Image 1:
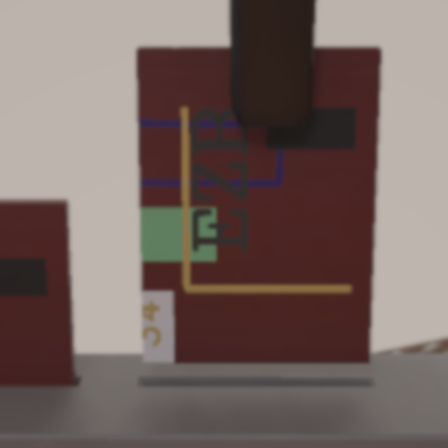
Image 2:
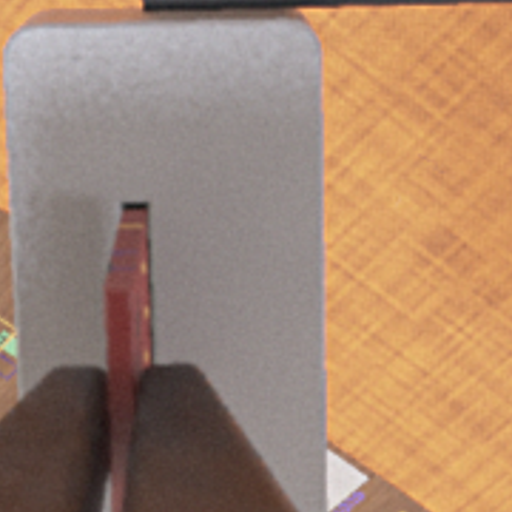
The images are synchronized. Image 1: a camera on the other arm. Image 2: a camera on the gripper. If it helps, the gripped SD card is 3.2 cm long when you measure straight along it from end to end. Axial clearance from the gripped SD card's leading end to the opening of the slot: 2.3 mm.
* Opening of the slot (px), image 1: (256, 381)
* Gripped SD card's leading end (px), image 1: (256, 361)
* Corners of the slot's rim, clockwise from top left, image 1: (143, 378), (369, 378), (371, 385), (141, 385)
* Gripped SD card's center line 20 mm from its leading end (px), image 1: (257, 170)
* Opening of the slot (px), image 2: (139, 336)
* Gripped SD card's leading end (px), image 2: (138, 342)
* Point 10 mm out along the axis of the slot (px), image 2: (135, 364)
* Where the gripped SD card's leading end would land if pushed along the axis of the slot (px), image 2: (139, 336)
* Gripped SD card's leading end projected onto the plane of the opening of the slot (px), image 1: (256, 381)

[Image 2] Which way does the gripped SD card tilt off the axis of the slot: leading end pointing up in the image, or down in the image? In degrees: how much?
0 deg

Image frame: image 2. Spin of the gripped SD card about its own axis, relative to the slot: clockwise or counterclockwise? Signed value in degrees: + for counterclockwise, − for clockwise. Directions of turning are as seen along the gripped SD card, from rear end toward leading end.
0

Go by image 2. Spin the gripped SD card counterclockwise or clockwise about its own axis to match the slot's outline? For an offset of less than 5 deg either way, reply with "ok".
ok
